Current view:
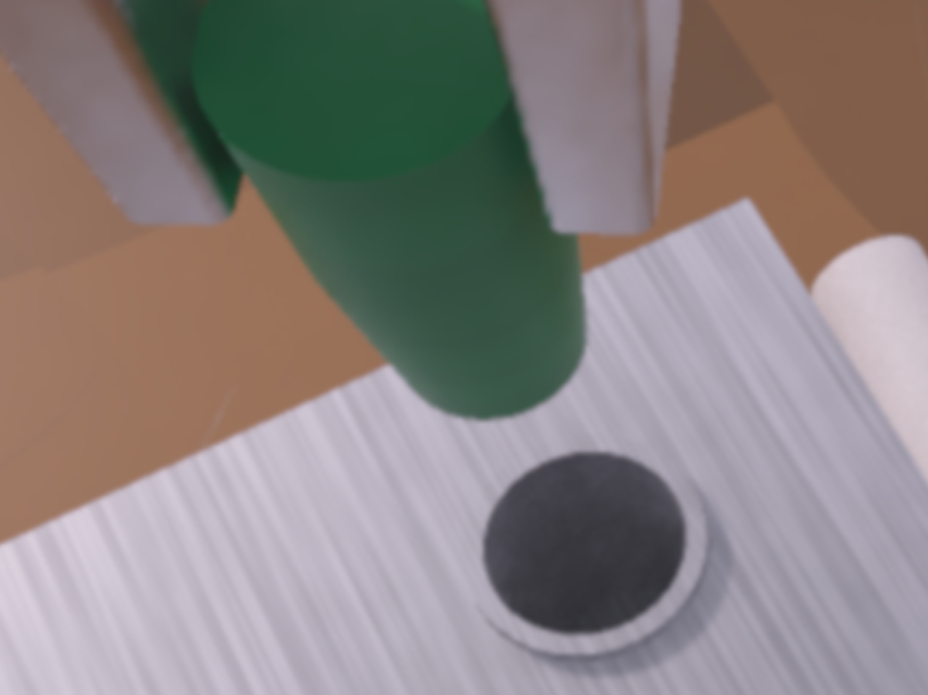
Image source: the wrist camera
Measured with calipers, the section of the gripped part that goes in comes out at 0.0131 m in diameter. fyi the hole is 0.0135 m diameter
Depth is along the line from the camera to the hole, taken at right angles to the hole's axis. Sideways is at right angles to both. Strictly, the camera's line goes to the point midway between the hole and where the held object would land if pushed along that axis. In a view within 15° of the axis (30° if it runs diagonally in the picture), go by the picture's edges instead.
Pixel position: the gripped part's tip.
[492, 336]
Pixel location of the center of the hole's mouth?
[585, 541]
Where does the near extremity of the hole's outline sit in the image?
[623, 625]
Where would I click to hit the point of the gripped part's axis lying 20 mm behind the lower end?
[390, 108]
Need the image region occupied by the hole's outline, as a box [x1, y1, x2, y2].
[482, 452, 686, 634]
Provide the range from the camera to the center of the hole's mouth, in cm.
13.2 cm
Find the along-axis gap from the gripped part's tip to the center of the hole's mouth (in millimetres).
27.1 mm
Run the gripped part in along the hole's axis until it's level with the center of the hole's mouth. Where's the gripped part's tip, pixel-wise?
[585, 541]
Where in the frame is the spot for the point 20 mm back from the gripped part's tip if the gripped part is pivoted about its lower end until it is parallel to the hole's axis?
[388, 108]
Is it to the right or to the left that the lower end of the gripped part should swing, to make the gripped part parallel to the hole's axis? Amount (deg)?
0°
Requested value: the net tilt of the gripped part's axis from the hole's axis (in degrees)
0°
